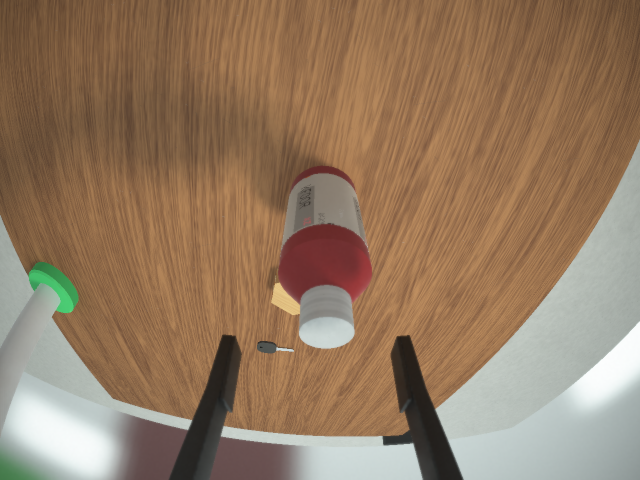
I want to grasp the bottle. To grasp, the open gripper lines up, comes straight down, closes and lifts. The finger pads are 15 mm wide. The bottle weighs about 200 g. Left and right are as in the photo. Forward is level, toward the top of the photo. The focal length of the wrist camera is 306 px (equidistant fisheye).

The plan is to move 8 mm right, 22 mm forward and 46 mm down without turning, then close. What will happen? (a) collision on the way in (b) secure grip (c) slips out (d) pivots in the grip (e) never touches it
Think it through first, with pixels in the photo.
Open fingertips: (262, 243) and (398, 243)
Their height above the table: 110 mm
Way in: clear.
Between the pads: nothing. They close 7 mm to the side of it.
Answer: e

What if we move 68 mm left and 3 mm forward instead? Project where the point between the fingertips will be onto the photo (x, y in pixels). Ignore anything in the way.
(170, 336)

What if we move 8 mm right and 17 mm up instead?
(336, 380)

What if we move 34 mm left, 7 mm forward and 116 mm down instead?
(269, 199)

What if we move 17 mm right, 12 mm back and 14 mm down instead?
(350, 336)

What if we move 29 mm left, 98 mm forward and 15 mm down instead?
(214, 106)

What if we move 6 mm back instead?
(316, 354)

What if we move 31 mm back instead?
(316, 378)

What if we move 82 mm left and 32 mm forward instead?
(121, 292)
